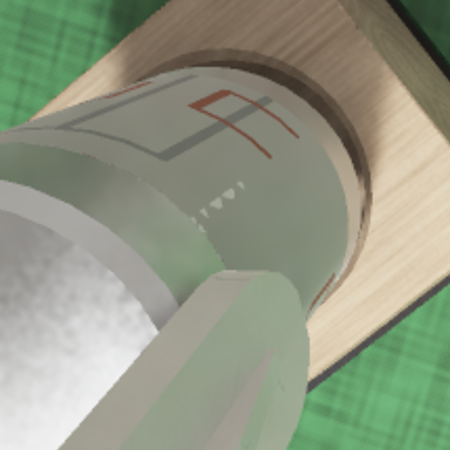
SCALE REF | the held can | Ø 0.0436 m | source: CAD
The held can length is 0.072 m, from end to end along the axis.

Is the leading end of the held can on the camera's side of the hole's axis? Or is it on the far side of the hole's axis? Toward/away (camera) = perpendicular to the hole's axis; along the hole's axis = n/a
Camera's side
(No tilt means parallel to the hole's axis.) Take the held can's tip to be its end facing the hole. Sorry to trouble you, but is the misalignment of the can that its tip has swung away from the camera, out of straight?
Yes
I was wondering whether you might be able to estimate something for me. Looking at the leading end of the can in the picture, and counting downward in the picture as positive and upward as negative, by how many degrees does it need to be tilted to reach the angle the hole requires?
+10.7°
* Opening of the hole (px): [231, 192]
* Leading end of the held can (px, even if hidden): [228, 198]
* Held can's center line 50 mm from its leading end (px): [79, 311]
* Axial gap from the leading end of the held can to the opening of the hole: 7.3 mm
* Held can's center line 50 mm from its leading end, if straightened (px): [26, 240]
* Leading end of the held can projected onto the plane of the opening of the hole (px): [248, 194]
